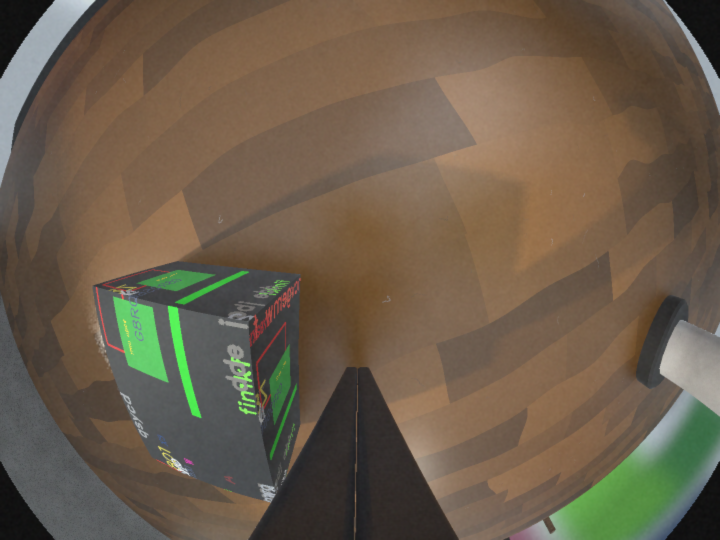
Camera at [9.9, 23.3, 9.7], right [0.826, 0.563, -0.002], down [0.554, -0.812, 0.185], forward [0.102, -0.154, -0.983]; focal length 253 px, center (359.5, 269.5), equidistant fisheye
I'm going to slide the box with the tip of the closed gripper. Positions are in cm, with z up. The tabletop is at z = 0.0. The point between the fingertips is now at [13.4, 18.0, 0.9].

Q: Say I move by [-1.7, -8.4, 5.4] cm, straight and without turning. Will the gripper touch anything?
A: Yes

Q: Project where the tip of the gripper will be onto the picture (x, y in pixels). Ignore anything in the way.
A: [219, 528]

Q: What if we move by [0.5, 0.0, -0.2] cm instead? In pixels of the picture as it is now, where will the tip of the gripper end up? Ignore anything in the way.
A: [367, 382]
